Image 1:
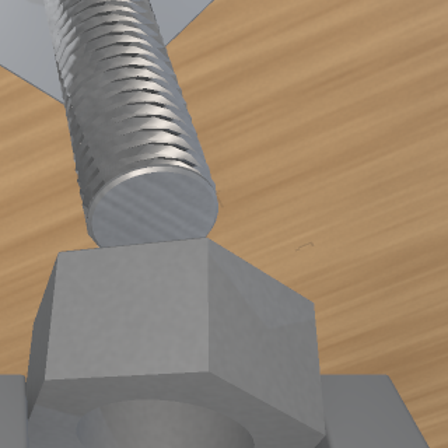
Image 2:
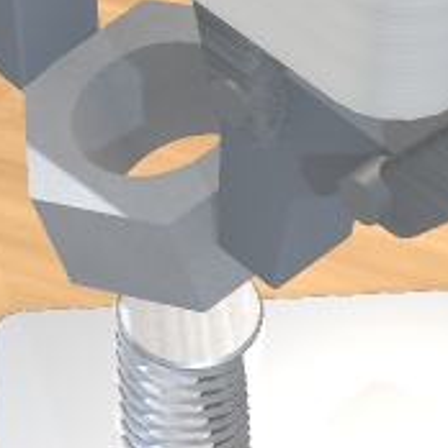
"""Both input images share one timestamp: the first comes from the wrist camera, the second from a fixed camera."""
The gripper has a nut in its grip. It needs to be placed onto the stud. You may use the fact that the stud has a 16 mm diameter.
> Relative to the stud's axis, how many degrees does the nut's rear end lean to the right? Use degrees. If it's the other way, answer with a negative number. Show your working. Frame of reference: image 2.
Leading end at [192, 199]
10 mm back along its center line: [166, 132]
If it were straight, that would be at [195, 130]
The difference has a component of 29.4 px to the left
At about 10.52 px/mm, that's 29.4 / 10.52 = 2.8 mm
Its rear end leans asin(2.8 / 10) = 16° that way, so its leading end points to the right
Answer: -16
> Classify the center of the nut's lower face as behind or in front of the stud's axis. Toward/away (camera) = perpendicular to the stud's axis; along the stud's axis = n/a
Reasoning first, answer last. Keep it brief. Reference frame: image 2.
Image 2: leading end at [192, 199], stud at [189, 307]
Image 1: leading end at [166, 311], stud at [153, 218]
Let g be the gap along the axis, d the offset away from image 2's camera, and s the offset to the right in image 2
s ≈ -0.2 mm
In image 2 it looks 10.7 mm out along the axis: 0.61 g + 0.79 d = 10.7
In image 1 it looks 9.4 mm out along the axis: 0.72 g - 0.61 d - 0.34 s = 9.4
Solving: g = 14.8 mm, d = 2.1 mm
Answer: Behind
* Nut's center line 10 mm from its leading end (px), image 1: [164, 403]
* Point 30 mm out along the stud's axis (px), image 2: [198, 108]
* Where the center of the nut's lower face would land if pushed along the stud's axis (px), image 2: [188, 291]
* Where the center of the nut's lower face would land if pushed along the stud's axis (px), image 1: [141, 211]
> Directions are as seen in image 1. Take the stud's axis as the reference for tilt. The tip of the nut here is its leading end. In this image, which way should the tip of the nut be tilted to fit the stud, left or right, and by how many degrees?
Left, 14 degrees
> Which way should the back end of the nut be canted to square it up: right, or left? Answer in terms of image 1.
It should be canted right.
